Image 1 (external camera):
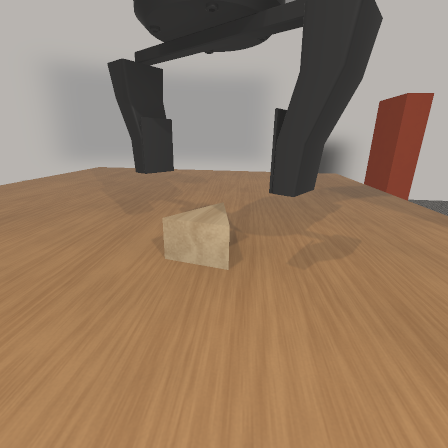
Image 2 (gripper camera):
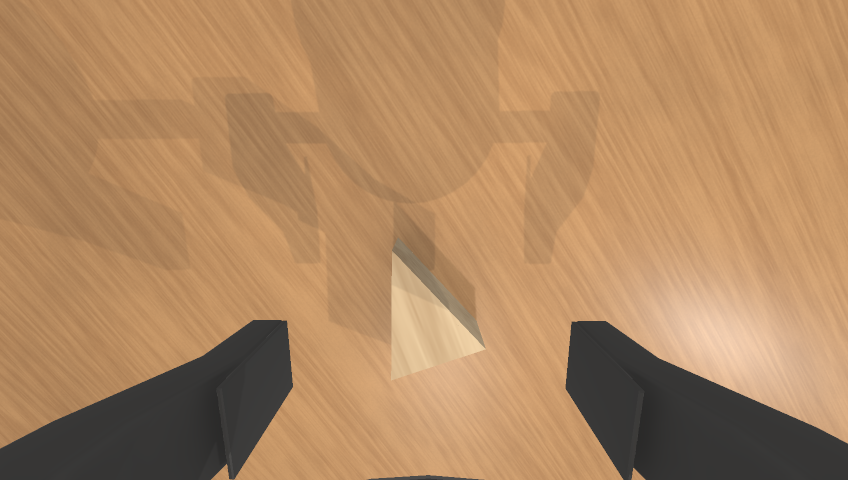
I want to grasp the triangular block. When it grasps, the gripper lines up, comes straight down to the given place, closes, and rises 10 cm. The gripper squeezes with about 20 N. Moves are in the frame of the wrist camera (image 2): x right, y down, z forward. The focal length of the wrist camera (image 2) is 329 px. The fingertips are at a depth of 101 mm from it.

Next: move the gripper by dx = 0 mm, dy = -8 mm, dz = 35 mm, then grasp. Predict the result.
It's held firmly, and lifts cleanly.

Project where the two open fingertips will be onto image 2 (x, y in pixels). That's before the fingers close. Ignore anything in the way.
(325, 304) and (530, 305)

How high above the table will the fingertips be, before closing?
8 mm
